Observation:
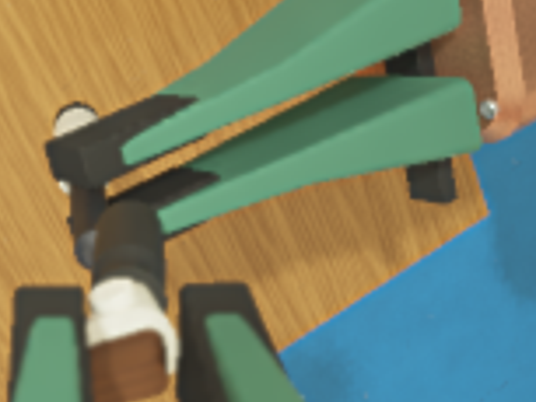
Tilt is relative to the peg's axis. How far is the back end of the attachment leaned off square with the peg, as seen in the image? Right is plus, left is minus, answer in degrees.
-6°
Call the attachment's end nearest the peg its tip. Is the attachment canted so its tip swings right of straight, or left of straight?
Right
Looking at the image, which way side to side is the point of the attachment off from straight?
Right
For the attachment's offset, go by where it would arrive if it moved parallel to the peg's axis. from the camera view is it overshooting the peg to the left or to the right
to the right
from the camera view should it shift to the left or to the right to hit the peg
to the left
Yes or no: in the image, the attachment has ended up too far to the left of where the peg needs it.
No
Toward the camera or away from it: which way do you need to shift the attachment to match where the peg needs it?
Away
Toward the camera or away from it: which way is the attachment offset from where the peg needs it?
Toward
